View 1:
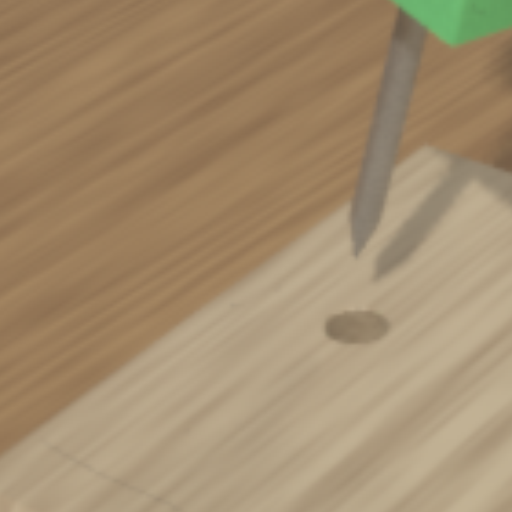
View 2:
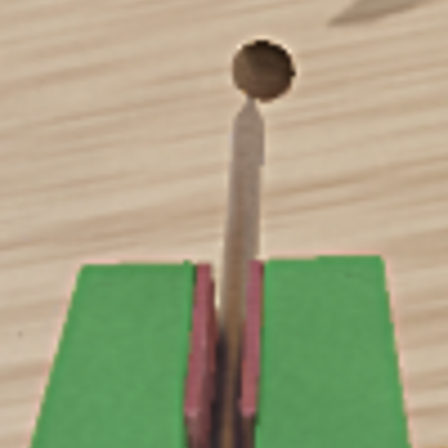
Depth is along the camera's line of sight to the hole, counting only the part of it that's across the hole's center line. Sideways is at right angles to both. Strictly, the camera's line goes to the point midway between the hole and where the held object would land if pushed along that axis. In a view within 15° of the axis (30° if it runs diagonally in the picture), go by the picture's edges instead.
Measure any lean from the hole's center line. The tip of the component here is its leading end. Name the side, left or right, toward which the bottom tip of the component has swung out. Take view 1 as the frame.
left
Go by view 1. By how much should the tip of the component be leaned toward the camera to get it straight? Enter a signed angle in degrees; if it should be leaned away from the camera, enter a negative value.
5°
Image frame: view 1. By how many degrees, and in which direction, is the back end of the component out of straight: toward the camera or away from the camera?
5°, toward the camera
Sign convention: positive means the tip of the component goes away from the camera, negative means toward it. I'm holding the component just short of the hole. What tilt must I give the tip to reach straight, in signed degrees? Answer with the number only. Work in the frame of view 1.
-5
